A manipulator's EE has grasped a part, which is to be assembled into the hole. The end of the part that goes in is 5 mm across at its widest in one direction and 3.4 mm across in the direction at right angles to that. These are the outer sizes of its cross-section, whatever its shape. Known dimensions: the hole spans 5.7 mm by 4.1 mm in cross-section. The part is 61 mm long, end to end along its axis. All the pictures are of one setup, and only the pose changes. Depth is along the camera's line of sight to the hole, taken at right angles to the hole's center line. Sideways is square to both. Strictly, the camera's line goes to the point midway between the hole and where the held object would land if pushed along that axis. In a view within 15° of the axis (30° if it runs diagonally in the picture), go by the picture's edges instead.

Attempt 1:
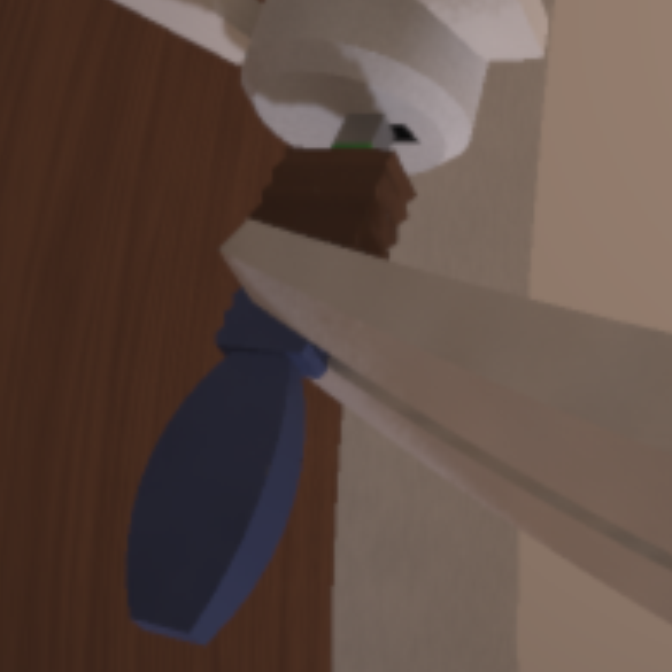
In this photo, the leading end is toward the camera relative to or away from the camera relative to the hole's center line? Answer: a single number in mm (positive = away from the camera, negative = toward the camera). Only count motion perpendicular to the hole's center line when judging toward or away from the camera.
-2.1
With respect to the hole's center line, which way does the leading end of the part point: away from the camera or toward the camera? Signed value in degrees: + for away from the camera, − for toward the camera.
+13
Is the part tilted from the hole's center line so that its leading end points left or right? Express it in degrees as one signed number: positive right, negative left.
+8
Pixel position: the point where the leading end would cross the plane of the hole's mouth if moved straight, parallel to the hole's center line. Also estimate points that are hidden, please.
(372, 119)
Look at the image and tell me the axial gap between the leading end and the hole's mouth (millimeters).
0.6 mm

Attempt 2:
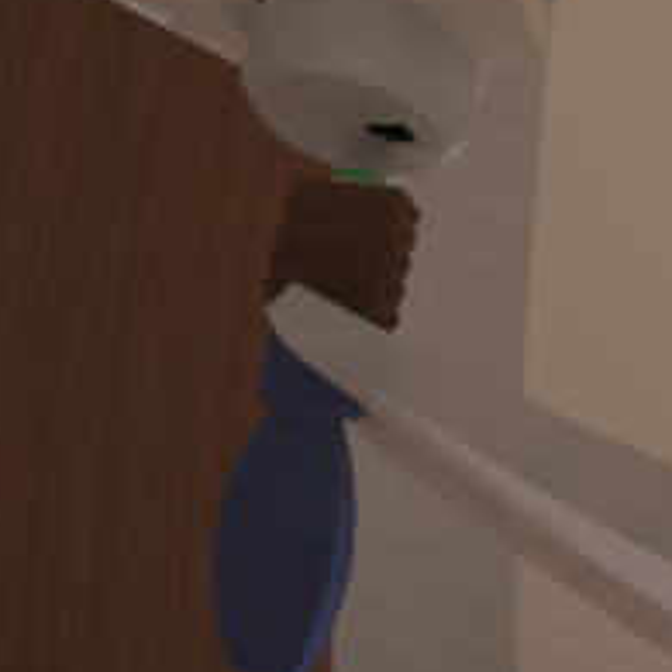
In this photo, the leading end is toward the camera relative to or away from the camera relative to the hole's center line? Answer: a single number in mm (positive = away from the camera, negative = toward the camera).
+2.4
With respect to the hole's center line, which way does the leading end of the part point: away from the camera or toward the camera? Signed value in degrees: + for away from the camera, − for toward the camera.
0
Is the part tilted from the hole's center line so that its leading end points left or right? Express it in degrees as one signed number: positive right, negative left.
0
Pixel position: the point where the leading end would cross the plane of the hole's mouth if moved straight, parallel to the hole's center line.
(371, 137)
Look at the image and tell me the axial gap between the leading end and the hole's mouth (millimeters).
0.4 mm

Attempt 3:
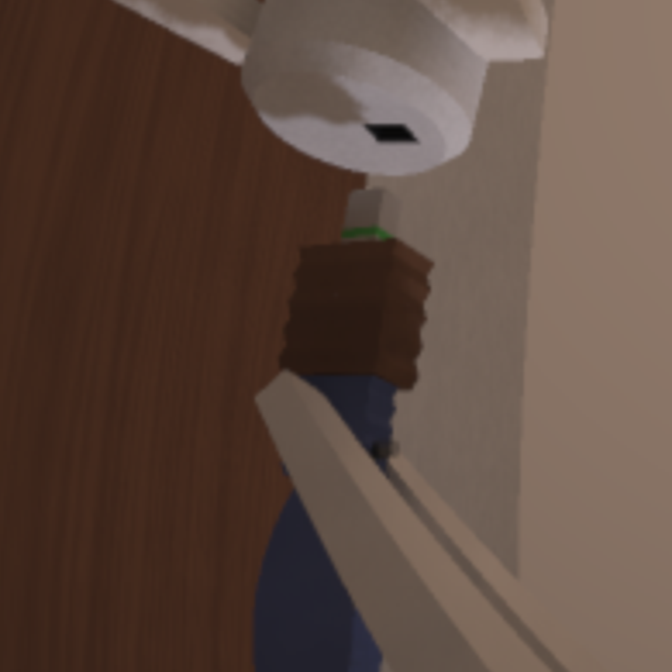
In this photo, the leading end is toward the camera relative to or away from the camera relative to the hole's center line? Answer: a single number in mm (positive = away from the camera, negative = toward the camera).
+0.2
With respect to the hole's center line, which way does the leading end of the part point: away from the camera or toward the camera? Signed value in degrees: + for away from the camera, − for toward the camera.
0
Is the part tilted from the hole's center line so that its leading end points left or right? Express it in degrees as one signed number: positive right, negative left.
-3
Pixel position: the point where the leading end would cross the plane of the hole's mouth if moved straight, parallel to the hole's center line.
(391, 134)
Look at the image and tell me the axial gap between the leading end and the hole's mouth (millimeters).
7.7 mm

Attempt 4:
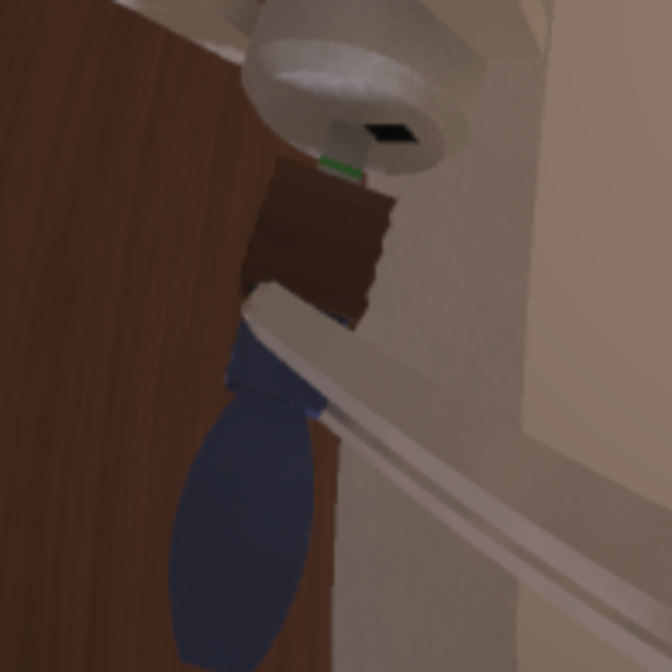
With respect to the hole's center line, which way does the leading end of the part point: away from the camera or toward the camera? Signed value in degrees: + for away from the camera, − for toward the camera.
0
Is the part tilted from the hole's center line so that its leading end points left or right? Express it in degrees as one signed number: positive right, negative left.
+3
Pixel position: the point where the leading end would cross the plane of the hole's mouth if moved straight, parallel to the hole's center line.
(353, 125)
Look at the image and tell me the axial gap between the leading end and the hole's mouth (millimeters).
1.0 mm

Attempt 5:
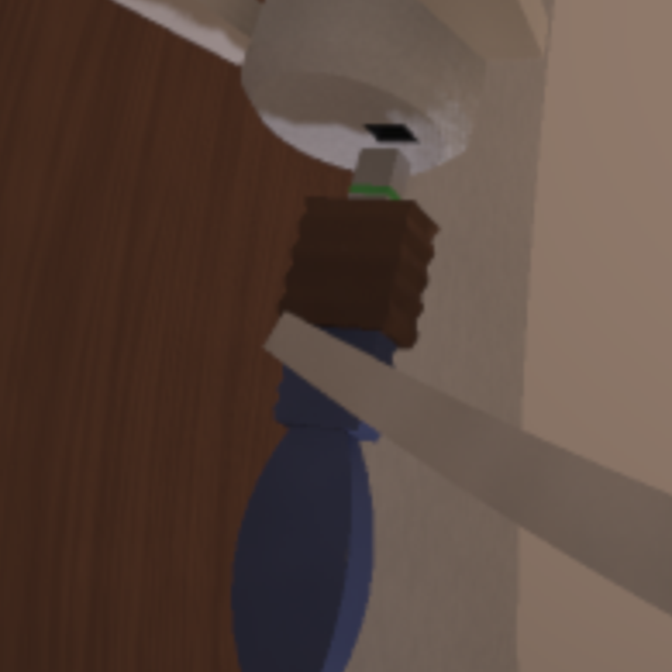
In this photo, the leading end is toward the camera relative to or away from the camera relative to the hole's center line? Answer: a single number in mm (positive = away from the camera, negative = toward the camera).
0.0
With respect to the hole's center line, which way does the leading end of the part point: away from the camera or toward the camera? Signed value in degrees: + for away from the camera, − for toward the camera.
0
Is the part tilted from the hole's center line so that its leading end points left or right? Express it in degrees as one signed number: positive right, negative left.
0
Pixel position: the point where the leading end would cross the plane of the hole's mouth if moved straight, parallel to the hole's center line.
(391, 134)
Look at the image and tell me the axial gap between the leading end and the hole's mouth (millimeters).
2.8 mm

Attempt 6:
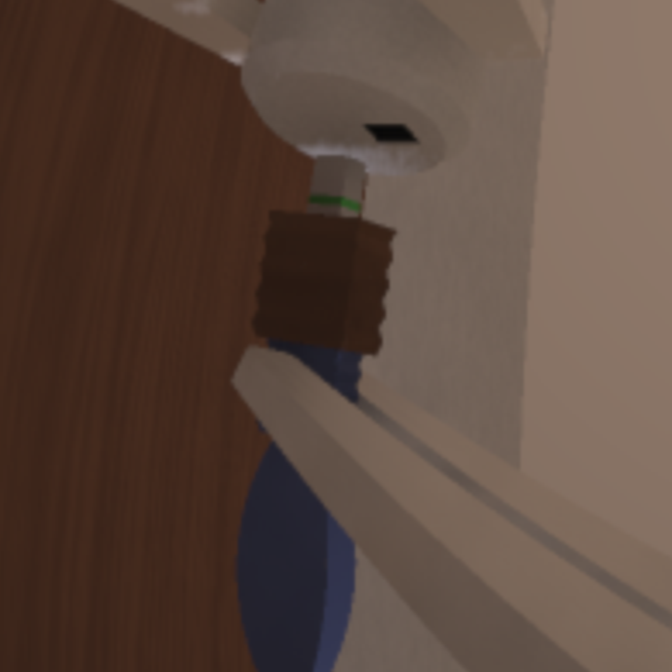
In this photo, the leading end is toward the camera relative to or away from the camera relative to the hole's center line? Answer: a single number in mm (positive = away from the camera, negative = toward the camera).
+3.8
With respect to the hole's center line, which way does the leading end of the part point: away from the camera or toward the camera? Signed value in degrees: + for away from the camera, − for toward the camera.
-14
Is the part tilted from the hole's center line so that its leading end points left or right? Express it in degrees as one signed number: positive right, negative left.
-5
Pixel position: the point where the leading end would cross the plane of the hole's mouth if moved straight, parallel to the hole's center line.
(348, 135)
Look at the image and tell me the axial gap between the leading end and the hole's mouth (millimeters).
3.1 mm

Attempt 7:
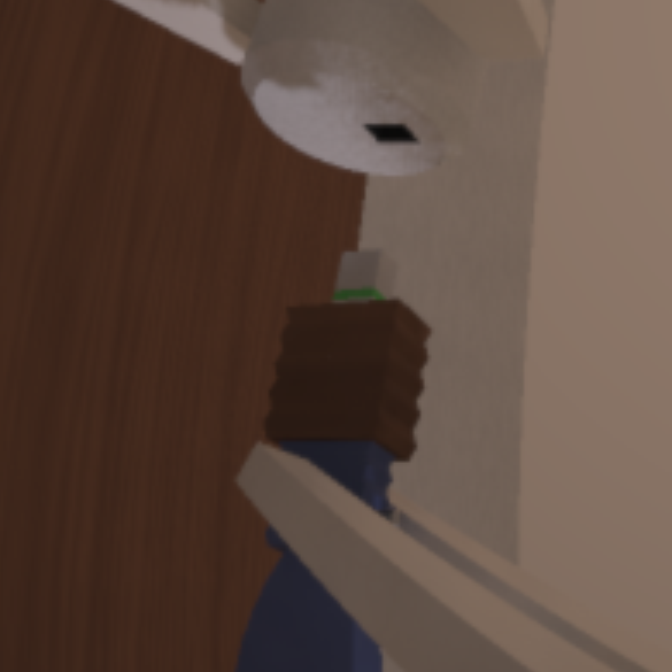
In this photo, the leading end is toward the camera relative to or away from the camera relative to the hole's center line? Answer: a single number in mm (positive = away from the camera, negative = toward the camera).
-3.4
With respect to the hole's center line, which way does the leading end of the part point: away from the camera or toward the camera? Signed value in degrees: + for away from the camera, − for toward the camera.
+7
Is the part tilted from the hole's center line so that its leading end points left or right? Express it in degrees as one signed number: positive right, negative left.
-1
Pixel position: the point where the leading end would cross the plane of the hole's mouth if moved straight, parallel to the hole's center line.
(403, 123)
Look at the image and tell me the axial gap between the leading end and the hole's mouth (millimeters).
16.3 mm

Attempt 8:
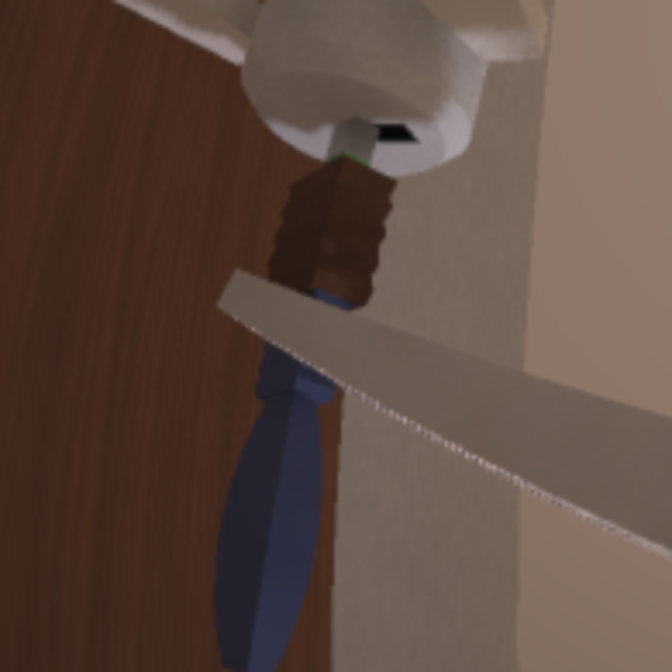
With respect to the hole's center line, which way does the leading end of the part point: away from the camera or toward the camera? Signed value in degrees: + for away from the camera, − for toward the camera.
0
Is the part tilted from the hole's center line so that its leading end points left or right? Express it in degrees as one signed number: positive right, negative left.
0
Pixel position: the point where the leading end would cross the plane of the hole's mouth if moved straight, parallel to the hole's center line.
(357, 124)
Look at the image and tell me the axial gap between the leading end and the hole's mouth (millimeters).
0.4 mm
